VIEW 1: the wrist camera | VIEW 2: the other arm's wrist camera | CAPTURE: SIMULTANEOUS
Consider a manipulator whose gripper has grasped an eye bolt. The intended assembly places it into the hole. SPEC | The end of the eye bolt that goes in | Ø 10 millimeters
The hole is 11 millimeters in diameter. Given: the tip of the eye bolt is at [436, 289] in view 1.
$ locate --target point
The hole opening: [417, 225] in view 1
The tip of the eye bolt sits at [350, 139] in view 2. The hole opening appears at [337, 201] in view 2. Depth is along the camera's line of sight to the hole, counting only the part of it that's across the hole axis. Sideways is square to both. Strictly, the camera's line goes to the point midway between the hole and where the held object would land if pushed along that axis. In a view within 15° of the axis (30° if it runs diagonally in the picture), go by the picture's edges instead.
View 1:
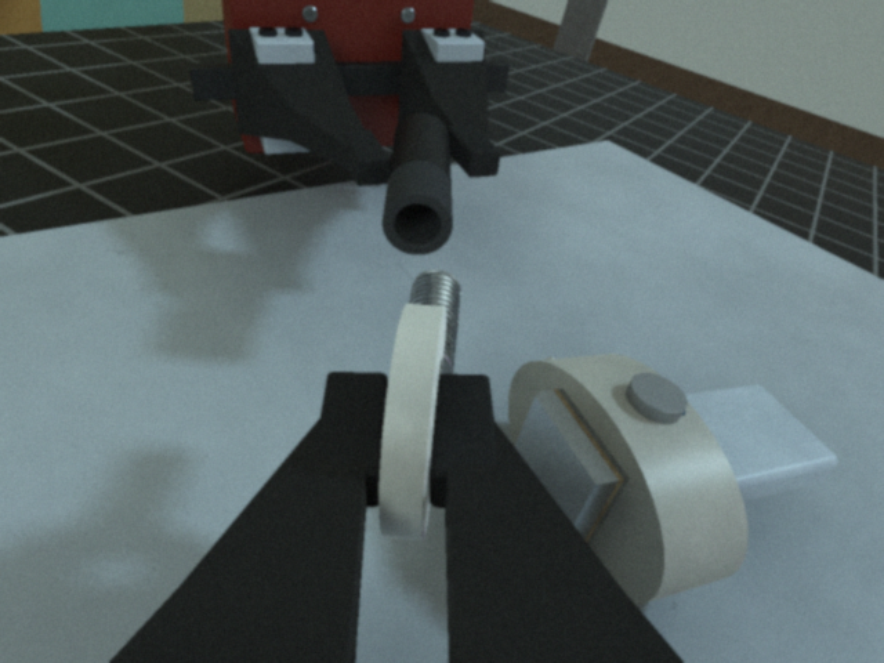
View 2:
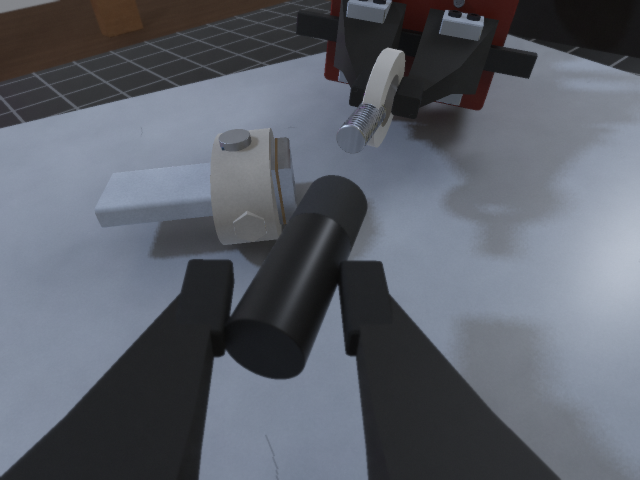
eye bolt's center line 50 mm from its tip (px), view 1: [404, 496]
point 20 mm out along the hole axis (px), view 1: [415, 272]
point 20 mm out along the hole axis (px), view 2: [355, 166]
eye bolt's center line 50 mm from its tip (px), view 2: [392, 85]
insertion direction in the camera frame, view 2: [-0.30, 0.60, -0.75]
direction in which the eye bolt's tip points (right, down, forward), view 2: [-0.38, 0.58, -0.72]
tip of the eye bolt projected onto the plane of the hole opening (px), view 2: [322, 189]
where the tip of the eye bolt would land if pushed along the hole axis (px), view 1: [436, 216]

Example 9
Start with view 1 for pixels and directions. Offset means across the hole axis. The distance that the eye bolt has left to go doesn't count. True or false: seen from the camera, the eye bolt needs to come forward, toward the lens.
False

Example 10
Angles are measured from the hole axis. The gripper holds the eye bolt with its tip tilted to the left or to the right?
The tip is tilted to the right.

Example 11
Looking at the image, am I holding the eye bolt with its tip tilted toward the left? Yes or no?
No

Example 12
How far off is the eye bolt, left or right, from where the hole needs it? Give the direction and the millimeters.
4.5 mm right

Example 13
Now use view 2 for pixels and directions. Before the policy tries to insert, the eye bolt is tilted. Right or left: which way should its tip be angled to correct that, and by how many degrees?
Right, 5 degrees

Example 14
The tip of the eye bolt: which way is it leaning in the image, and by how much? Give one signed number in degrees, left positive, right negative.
5°
